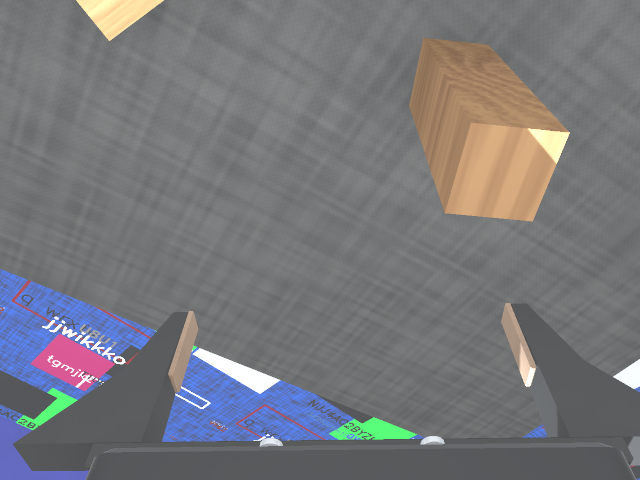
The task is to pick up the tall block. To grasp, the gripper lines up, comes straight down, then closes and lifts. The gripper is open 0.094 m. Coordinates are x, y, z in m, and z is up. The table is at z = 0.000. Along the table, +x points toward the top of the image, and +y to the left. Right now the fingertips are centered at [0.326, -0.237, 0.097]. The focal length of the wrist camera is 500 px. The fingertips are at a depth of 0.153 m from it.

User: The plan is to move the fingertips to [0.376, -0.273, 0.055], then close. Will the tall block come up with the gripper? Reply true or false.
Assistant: true

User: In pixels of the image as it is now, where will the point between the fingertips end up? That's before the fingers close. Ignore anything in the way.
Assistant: [462, 109]

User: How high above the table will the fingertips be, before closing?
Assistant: 0.055 m

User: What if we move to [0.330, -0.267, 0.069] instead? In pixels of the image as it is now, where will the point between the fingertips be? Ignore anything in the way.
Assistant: [432, 251]

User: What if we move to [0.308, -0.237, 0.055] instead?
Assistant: [343, 273]

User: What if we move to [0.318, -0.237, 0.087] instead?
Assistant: [345, 311]

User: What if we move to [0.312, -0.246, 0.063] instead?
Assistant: [366, 279]

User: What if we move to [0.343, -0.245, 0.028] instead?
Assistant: [363, 163]

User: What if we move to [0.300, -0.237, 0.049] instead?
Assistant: [342, 279]

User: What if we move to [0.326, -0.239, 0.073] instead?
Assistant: [349, 267]
